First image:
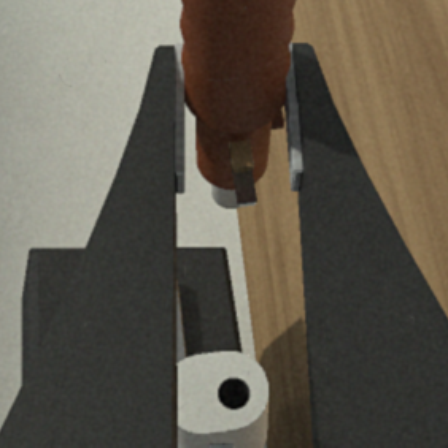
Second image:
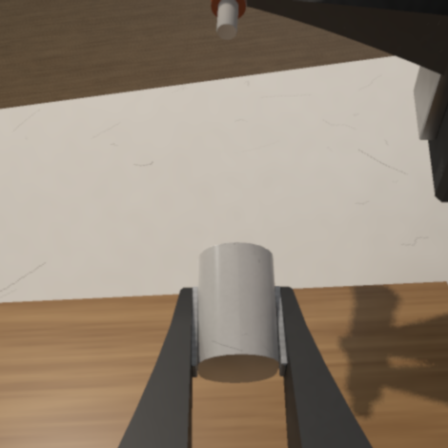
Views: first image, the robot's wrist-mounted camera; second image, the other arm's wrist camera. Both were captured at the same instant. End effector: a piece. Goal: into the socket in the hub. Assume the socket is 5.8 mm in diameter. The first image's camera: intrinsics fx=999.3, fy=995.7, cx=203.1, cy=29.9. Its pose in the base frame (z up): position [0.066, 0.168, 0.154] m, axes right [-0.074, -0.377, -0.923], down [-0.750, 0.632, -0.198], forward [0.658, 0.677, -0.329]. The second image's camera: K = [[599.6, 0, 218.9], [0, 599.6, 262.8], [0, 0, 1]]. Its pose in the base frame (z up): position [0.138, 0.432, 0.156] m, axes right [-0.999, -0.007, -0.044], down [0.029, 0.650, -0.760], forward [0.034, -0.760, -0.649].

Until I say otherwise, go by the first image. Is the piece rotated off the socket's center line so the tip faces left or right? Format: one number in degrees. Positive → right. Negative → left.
-2
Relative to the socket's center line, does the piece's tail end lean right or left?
right
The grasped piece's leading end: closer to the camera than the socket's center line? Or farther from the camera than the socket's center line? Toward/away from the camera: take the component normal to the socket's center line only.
farther
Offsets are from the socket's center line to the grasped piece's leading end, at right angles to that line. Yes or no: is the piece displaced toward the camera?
No
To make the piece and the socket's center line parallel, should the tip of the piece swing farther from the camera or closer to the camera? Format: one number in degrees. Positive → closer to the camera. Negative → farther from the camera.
4
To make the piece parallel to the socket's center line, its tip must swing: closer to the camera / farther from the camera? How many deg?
4 deg closer
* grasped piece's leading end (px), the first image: [230, 192]
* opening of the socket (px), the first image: [233, 393]
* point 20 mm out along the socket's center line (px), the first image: [232, 349]
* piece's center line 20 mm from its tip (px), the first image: [233, 114]
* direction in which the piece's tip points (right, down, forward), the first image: [0.00, 0.61, 0.79]
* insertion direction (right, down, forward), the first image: [0.03, 0.66, 0.75]
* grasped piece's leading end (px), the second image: [226, 31]
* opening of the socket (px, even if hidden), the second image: [239, 271]
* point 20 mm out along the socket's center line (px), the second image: [236, 190]
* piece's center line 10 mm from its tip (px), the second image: [228, 5]
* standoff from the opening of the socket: 6.9 cm
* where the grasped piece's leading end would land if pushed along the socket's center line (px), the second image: [232, 272]
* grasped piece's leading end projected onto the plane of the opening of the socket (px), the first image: [234, 385]
